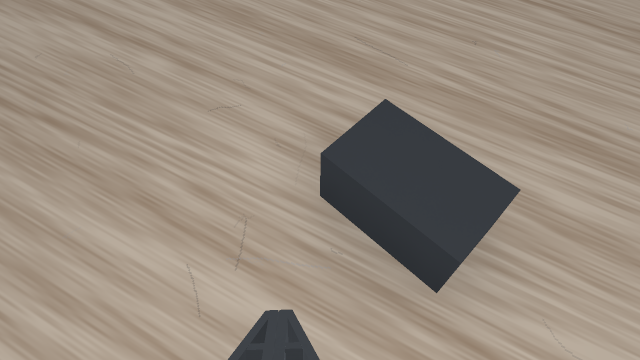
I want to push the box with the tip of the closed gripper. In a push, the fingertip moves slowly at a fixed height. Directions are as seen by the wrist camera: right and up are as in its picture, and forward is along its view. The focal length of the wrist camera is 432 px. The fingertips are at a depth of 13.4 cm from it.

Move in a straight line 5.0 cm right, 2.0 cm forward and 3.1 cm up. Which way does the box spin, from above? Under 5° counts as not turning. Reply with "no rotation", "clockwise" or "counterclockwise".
counterclockwise

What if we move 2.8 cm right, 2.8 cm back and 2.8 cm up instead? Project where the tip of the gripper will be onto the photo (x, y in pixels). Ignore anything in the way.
[381, 246]

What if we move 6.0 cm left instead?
[85, 322]
